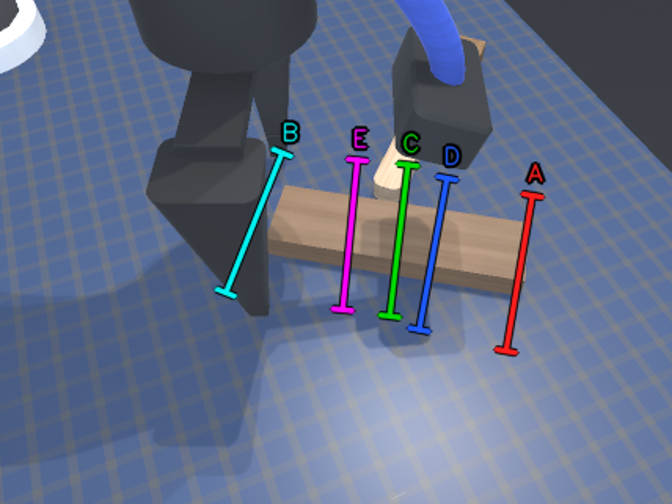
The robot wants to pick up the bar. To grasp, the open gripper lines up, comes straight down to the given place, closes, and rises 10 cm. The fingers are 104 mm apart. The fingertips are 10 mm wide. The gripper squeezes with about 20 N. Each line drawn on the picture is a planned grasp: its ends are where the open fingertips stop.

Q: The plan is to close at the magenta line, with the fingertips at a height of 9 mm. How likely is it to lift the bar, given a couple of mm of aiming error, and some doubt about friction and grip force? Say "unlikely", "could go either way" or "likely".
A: likely
